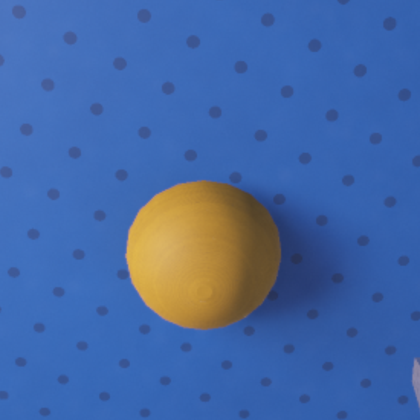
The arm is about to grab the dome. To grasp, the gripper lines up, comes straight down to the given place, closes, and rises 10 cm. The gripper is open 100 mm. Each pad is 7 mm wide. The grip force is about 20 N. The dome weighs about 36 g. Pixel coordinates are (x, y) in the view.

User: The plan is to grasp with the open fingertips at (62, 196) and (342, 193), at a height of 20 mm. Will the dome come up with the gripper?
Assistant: No
